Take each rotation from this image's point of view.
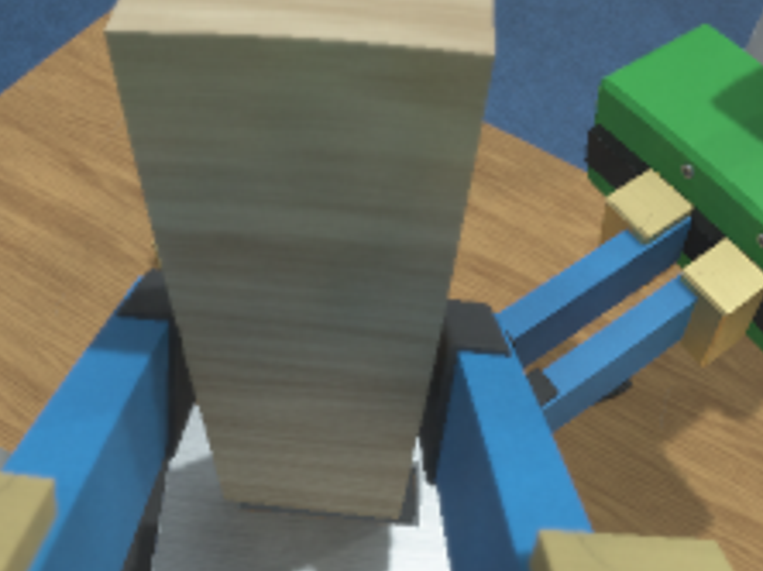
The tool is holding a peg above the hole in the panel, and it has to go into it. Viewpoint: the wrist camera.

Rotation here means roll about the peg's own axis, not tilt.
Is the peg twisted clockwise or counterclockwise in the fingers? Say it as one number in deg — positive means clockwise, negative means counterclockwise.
2.0
